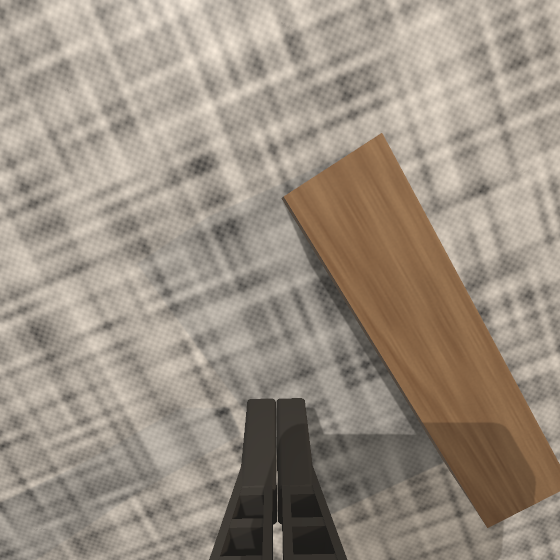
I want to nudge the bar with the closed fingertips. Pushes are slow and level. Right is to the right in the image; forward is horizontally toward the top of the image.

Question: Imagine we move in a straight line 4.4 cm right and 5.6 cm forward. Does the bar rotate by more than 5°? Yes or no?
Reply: Yes
